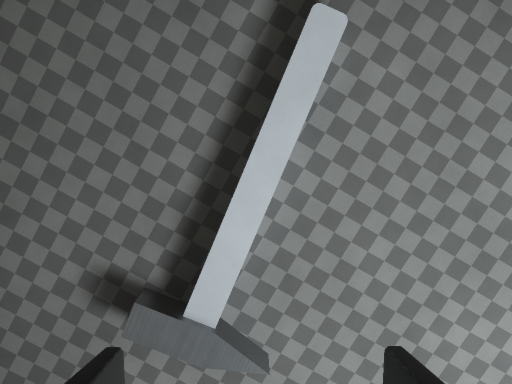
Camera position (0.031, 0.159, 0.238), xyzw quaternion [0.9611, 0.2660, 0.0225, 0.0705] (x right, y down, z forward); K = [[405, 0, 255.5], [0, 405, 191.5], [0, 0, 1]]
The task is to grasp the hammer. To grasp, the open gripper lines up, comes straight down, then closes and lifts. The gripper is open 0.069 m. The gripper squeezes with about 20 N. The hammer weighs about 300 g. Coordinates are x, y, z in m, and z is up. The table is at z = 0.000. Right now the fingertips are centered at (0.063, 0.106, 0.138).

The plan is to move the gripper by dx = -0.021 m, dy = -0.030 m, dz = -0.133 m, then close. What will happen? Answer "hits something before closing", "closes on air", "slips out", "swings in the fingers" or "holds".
holds

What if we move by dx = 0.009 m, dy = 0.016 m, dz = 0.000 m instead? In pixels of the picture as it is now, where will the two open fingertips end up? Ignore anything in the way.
(184, 335) and (446, 334)

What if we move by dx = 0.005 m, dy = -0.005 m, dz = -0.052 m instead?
(171, 309) and (345, 309)

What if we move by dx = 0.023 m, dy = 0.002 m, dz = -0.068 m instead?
(221, 300) and (379, 299)

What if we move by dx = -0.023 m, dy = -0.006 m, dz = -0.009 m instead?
(50, 329) and (293, 328)
